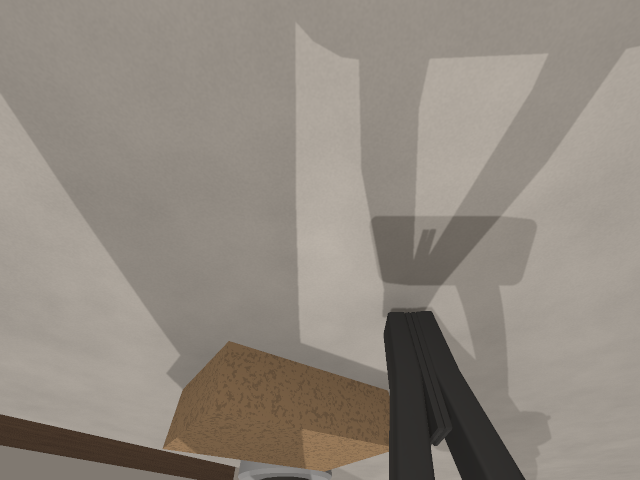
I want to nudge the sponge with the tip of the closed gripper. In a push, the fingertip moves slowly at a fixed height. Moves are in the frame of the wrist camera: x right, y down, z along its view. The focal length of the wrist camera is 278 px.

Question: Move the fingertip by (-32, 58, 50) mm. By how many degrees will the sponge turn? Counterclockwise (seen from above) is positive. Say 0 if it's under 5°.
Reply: -17

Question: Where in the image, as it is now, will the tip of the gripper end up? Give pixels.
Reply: (326, 396)
